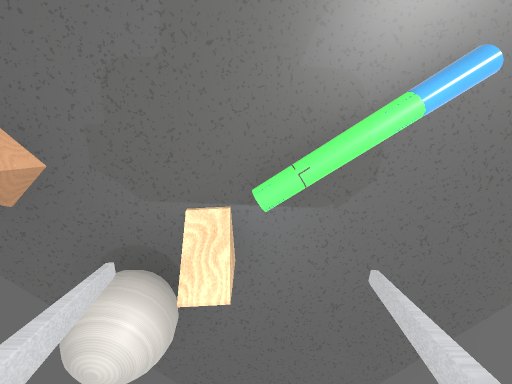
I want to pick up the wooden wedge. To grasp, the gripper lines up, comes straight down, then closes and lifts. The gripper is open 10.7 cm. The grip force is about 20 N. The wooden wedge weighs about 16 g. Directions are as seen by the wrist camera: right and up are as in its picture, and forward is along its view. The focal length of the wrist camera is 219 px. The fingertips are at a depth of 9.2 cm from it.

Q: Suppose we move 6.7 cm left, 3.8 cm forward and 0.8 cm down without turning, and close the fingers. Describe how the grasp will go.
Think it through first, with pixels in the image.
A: Open fingertips: (40, 259) and (225, 264)
Their height above the table: 2.1 cm
Way in: a finger hits the wooden wedge at (225, 280).
Answer: A finger hits the wooden wedge on the way in.

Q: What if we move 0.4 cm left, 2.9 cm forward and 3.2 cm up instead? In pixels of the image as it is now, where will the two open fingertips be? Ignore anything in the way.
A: (142, 190) and (336, 198)

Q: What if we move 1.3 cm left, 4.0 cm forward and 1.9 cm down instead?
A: (135, 276) and (313, 281)

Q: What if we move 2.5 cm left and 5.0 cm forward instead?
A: (124, 241) and (291, 246)

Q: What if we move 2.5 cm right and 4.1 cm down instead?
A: (174, 367) and (427, 369)

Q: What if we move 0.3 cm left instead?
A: (107, 268) and (362, 275)

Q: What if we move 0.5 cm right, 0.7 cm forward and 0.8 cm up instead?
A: (134, 246) and (371, 253)

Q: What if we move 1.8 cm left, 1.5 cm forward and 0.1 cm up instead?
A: (97, 254) and (317, 261)

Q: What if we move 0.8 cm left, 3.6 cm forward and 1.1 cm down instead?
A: (140, 266) and (323, 271)
